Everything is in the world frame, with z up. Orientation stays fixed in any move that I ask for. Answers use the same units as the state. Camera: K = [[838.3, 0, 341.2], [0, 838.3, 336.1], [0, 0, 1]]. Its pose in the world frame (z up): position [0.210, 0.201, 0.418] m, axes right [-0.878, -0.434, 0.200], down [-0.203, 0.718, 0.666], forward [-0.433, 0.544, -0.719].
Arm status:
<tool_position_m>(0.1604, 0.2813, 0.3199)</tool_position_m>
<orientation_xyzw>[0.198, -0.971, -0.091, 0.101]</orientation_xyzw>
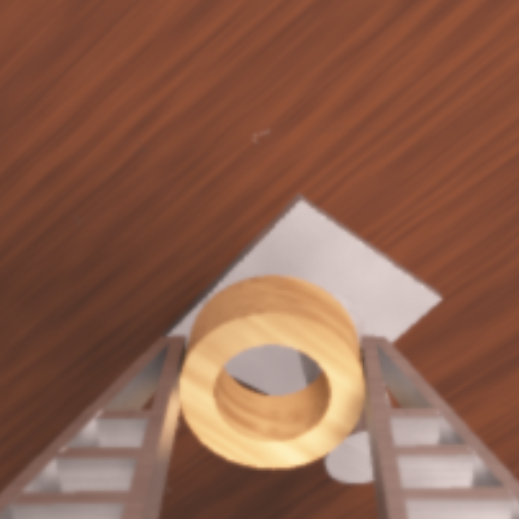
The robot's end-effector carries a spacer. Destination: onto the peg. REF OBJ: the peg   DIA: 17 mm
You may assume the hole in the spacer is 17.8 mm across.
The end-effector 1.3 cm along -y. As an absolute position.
(0.1604, 0.2683, 0.3199)
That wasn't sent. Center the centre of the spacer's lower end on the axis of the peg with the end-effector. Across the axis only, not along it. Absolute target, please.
(0.1258, 0.3105, 0.3199)
